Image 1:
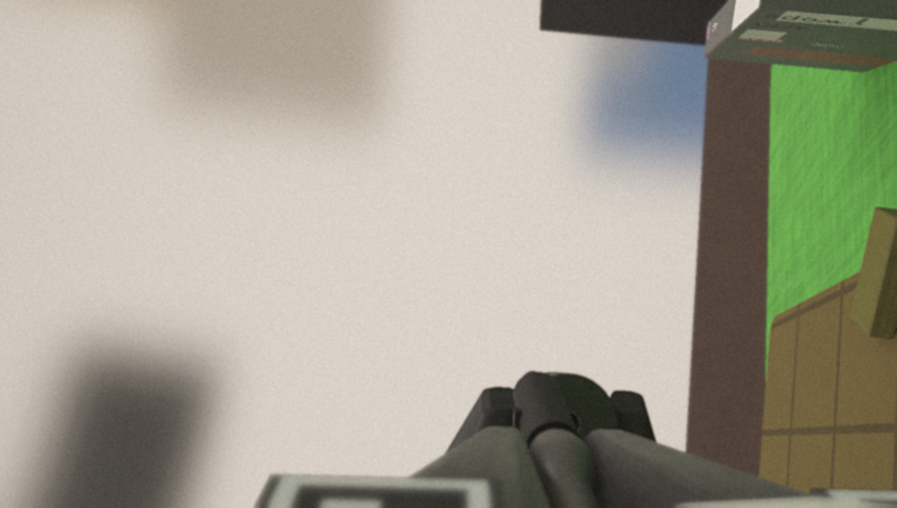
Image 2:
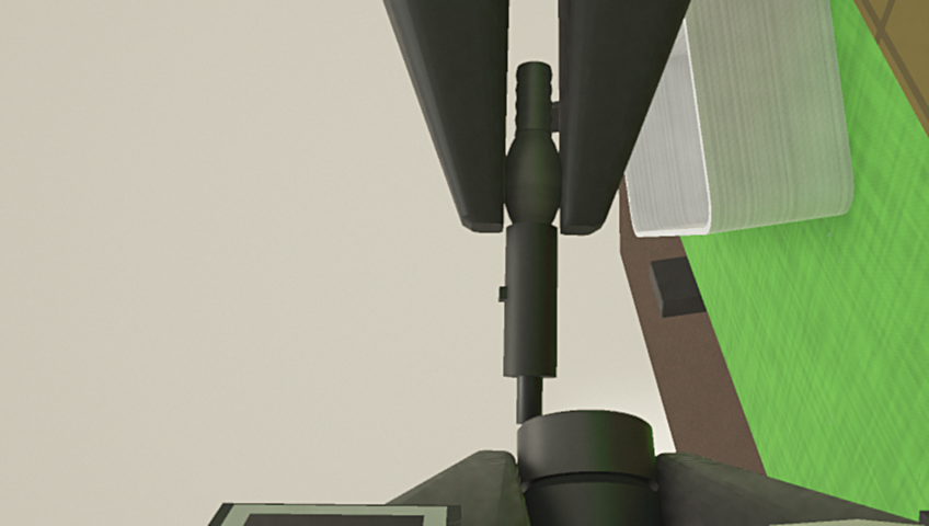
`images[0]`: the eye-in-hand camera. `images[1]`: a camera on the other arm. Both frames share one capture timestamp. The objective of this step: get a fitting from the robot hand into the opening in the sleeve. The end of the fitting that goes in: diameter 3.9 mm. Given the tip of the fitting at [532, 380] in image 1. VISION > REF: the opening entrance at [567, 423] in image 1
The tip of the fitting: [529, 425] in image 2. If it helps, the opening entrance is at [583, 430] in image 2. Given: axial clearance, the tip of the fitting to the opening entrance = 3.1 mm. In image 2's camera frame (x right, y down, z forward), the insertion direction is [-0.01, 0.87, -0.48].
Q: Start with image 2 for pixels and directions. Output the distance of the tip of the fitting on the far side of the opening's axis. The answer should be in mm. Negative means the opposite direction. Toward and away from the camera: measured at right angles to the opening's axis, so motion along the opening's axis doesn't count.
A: 6.8

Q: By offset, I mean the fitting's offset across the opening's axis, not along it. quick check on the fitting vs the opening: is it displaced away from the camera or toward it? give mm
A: away from the camera, 6.8 mm

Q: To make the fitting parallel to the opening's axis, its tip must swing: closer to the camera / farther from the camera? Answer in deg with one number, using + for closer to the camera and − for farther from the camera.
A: 17.3

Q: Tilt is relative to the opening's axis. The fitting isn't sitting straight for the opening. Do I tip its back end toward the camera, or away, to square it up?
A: Away

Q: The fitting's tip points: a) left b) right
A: a

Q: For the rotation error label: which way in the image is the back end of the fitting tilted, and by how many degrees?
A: Right, 3.0°
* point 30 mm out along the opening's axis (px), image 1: [596, 439]
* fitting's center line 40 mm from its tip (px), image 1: [563, 481]
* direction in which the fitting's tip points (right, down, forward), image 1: [0.00, -0.17, 0.99]
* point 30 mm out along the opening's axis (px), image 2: [572, 240]
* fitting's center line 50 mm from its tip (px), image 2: [533, 103]
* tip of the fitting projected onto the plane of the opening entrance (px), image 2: [529, 445]
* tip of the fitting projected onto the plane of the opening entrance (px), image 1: [530, 380]

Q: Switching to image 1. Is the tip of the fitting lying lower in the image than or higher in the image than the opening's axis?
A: higher

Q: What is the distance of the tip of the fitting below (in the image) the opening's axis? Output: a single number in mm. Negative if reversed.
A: -7.8
